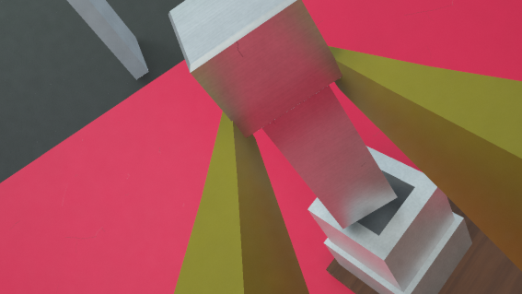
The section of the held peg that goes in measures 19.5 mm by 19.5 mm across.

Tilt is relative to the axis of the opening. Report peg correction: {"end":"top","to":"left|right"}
{"end":"top","to":"right"}
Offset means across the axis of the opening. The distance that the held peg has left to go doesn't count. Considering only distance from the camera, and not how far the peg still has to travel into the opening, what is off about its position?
It is too far from the camera
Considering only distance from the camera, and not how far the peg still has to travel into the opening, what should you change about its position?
Move it closer to the camera
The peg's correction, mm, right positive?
3.5 mm
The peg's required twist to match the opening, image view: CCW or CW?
CCW
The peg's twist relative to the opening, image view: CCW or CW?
CW
